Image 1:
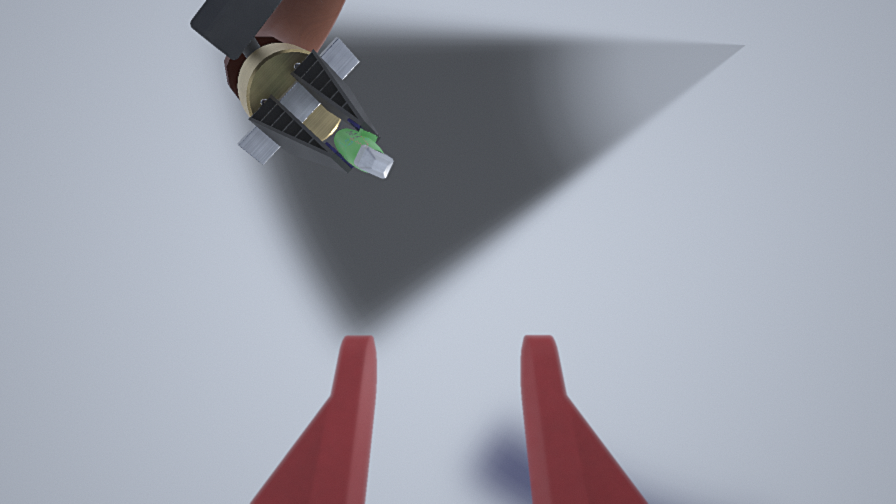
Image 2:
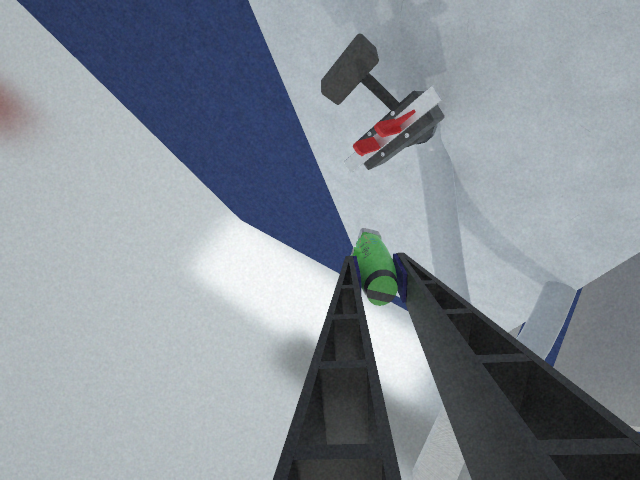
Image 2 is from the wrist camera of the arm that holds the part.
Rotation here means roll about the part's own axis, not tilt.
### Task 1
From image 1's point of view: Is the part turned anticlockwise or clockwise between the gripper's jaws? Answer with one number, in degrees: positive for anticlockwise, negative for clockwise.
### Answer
18.5
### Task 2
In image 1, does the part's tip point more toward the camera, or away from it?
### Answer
Toward
